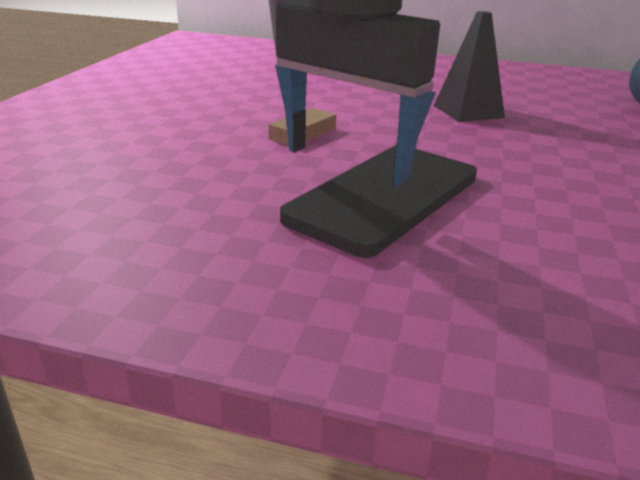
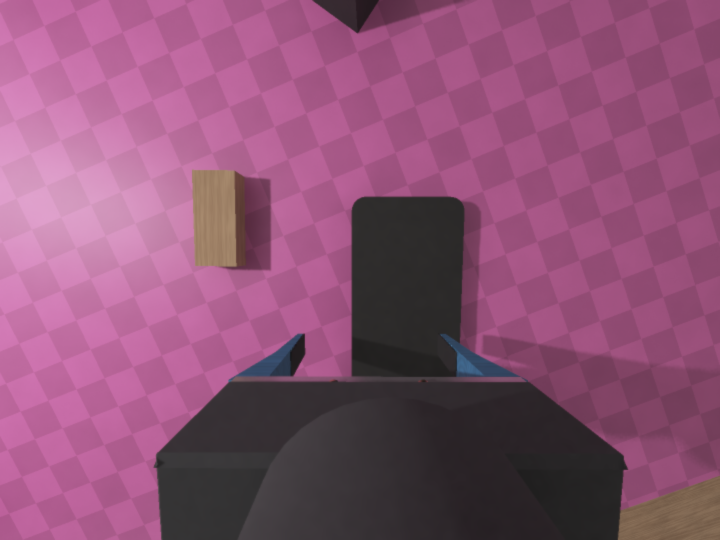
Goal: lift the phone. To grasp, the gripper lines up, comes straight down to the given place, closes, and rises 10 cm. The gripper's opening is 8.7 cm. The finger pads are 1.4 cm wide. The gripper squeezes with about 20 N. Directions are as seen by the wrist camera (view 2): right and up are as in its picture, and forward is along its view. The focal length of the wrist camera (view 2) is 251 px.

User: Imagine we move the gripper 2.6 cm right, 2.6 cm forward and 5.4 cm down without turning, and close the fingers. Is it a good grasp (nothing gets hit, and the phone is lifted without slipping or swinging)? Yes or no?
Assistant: Yes

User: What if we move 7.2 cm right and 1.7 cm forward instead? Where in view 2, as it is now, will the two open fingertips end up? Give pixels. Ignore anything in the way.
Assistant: (408, 336) and (528, 336)

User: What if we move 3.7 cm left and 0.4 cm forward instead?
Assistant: (252, 342) and (381, 342)

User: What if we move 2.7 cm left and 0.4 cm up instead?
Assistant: (263, 338) and (395, 338)

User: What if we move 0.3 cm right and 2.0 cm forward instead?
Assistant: (314, 335) and (432, 335)
